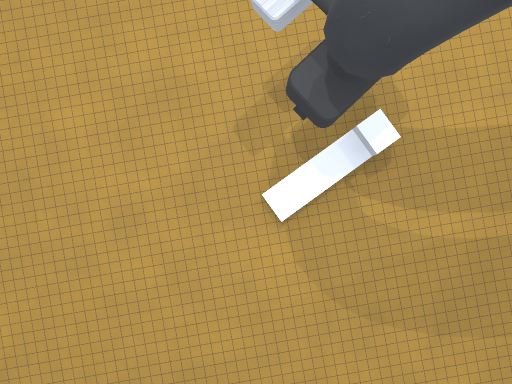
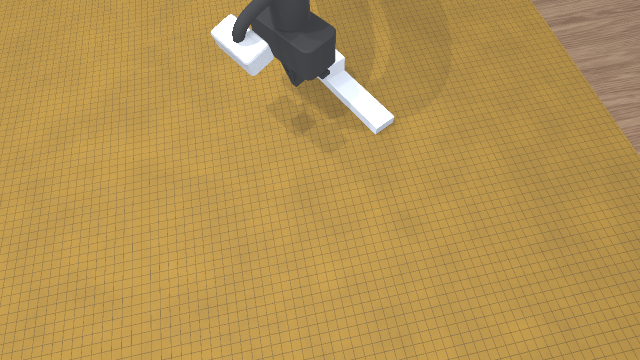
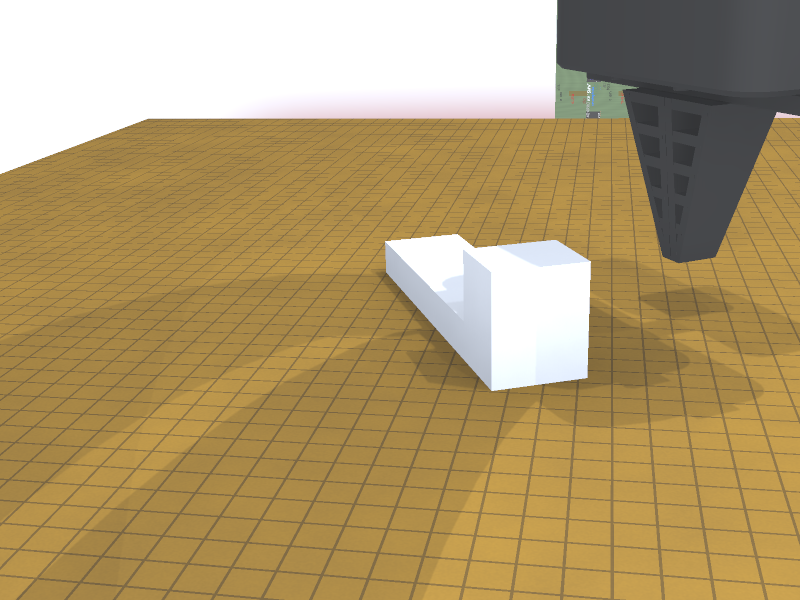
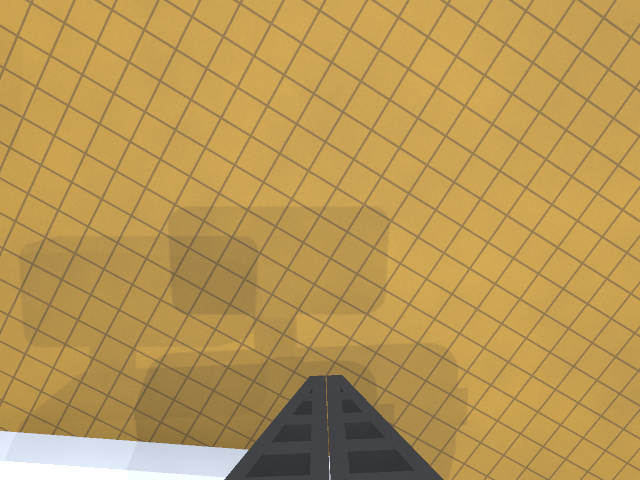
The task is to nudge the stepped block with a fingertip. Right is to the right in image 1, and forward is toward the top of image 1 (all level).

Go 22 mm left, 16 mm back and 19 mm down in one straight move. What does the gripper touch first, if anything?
Nothing
